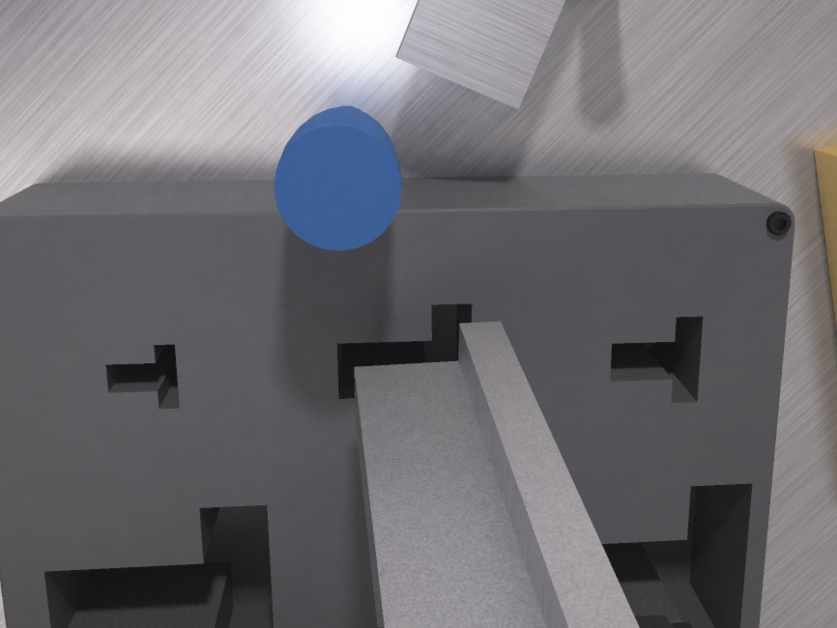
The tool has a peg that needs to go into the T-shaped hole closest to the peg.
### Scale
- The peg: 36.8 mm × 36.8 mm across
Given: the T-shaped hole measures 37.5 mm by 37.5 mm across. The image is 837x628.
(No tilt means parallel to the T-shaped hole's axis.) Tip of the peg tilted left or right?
Left
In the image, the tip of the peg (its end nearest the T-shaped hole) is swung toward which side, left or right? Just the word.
left
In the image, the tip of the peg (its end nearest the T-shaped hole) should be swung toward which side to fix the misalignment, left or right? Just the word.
right
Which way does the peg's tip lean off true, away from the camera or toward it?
Toward
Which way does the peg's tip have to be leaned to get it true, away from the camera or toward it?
Away
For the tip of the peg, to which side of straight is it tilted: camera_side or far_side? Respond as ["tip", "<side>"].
["tip", "camera_side"]
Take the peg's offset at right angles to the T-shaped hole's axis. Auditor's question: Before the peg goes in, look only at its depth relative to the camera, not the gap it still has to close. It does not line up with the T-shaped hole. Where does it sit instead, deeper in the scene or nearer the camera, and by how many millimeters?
Nearer the camera, 3.3 mm
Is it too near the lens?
Yes
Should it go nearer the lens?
No
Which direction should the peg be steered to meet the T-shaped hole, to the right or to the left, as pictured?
It should be steered to the left.
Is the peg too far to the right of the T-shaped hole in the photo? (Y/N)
Y
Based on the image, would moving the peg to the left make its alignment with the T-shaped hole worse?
No
